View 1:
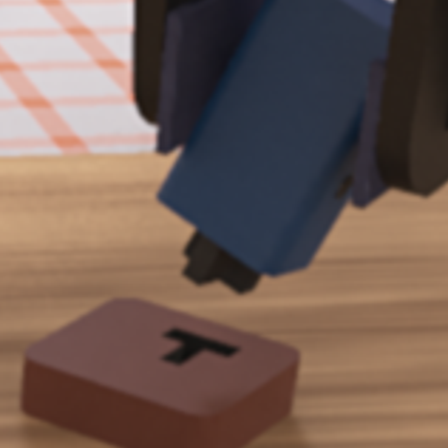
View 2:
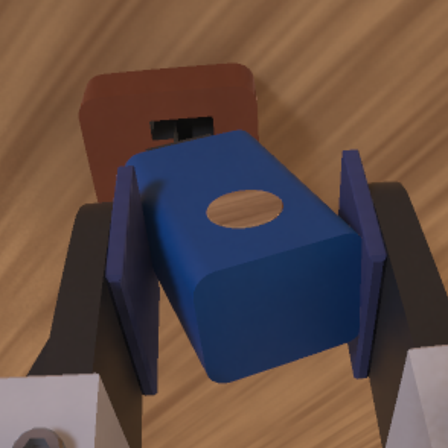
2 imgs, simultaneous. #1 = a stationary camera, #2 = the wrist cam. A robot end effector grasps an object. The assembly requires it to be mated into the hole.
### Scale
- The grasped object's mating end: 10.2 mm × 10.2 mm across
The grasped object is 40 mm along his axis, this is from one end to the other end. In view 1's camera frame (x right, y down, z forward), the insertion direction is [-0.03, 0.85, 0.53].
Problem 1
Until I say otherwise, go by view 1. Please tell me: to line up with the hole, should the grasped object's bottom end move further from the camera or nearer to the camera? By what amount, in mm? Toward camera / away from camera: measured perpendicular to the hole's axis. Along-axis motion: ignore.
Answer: 2 mm nearer
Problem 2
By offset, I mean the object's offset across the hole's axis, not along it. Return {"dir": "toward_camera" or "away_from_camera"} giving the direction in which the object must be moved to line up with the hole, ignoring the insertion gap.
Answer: {"dir": "toward_camera"}
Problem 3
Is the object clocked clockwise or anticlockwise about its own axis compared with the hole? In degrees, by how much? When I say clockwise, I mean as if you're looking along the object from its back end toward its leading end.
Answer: 0°
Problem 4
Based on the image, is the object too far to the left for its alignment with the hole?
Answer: No
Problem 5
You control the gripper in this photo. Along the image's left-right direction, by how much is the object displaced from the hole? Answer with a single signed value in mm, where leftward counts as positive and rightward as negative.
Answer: -1 mm
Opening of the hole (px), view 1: (189,350)
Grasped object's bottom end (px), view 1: (206,276)
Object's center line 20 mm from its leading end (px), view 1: (283,143)
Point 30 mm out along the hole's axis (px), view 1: (218,131)
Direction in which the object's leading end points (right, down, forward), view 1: [-0.40, 0.75, 0.53]
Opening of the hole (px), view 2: (184,144)
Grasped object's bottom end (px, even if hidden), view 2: (181,170)
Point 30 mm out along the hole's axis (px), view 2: (180,271)
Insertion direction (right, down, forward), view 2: [-0.10, -0.67, 0.73]
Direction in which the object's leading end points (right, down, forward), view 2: [-0.40, -0.46, 0.79]
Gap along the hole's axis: 10 mm
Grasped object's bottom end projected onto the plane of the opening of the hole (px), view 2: (183,135)
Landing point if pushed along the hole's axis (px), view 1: (196,345)
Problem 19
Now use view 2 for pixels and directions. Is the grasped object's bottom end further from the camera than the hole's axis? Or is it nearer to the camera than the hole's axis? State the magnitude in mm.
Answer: 2 mm nearer
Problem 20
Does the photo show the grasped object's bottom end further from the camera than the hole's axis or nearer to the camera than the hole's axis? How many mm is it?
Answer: 2 mm nearer
